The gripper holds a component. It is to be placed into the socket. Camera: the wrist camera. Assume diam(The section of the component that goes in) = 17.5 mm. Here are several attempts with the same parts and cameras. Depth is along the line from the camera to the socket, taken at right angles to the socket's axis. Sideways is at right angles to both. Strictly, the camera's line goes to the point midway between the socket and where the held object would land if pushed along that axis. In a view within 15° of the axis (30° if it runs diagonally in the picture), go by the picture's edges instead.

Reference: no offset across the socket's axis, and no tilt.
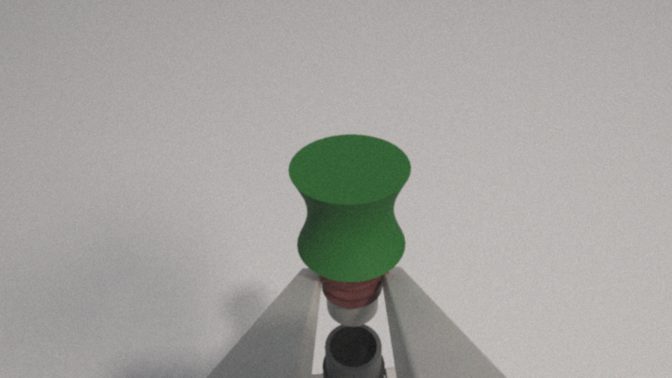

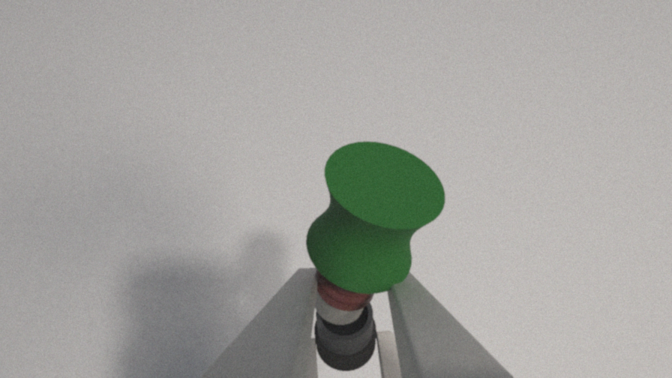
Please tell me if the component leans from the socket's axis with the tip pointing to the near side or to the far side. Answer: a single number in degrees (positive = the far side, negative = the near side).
-2.9
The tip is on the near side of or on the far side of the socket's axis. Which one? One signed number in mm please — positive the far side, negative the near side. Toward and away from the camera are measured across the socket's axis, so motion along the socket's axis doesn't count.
-2.8
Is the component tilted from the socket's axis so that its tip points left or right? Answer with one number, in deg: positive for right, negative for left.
-14.4
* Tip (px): [337, 303]
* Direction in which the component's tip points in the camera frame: [-0.21, 0.71, 0.68]

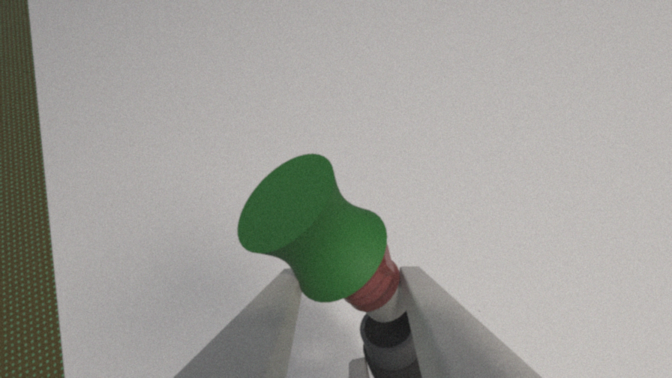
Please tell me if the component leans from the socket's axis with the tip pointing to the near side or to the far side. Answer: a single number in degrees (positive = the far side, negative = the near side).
0.8
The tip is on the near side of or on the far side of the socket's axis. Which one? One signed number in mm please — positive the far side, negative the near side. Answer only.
-1.3
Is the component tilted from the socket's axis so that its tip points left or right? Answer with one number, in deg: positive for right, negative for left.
19.7
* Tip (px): [389, 299]
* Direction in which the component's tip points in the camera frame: [0.55, 0.59, 0.59]

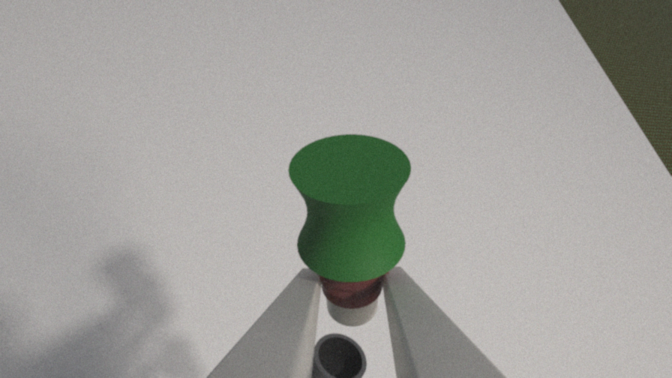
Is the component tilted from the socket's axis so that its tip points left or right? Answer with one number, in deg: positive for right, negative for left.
18.4
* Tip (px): [352, 306]
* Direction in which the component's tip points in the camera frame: [0.03, 0.79, 0.61]

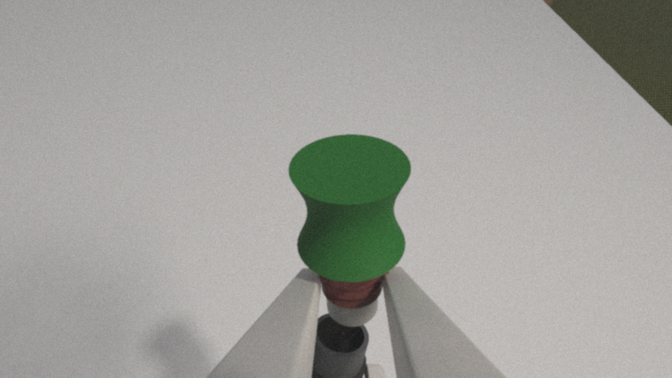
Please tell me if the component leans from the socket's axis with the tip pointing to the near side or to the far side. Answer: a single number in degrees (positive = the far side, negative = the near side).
9.6
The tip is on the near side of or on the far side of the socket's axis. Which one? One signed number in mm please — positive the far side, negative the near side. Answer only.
-2.3
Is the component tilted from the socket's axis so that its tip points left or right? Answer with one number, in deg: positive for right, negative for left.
9.7
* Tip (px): [352, 306]
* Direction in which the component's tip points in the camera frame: [0.03, 0.79, 0.61]

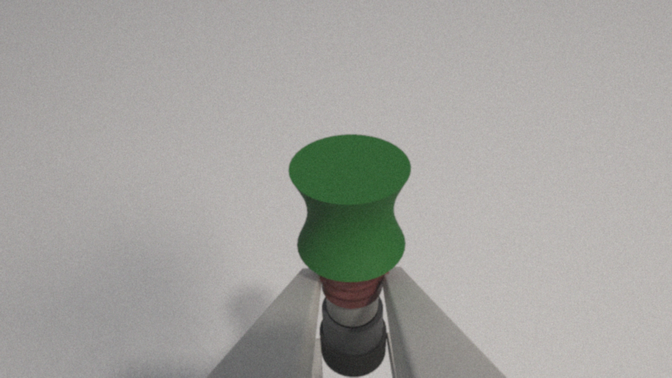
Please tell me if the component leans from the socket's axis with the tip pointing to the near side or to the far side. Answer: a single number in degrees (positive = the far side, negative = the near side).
-0.1
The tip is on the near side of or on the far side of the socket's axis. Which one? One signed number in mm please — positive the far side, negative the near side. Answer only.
0.1
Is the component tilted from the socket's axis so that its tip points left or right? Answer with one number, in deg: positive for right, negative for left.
-0.1
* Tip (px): [352, 306]
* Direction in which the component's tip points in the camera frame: [0.03, 0.79, 0.61]

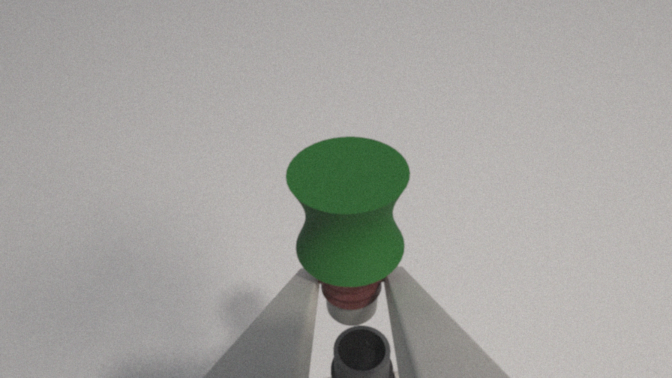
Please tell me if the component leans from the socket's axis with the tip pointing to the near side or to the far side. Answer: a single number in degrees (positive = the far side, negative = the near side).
2.9
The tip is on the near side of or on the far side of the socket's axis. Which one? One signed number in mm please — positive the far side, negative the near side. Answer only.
2.0
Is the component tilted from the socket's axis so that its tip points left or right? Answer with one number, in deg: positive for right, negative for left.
0.3
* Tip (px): [351, 305]
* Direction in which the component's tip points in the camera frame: [0.04, 0.76, 0.65]
